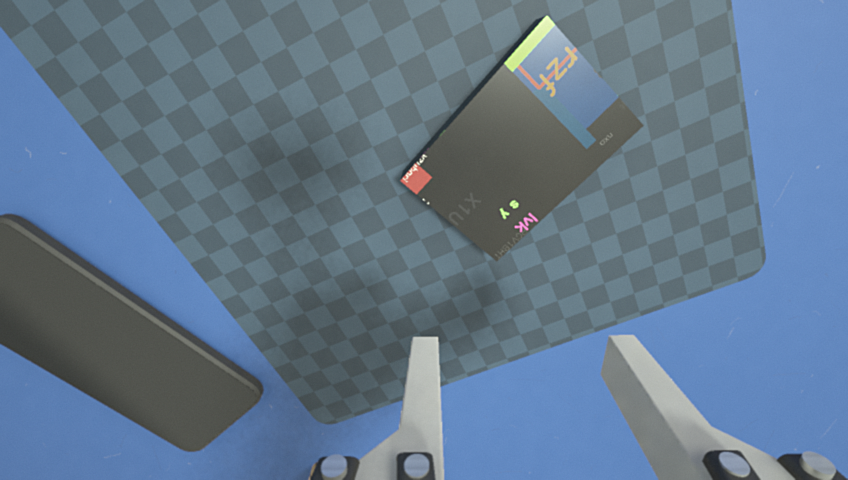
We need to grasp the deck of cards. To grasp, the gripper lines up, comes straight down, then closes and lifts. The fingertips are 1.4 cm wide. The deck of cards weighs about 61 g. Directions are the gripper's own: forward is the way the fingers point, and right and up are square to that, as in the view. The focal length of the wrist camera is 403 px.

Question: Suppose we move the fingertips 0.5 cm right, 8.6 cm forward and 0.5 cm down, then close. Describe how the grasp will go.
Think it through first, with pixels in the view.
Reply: Open fingertips: [442, 245] and [540, 244]
Their height above the table: 0.5 cm
Way in: clear.
The fingers overlap it by 1.1 cm from their tips.
They meet a corner or a slope.
That's too steep for friction to hold.
Answer: It slips out as the fingers close.
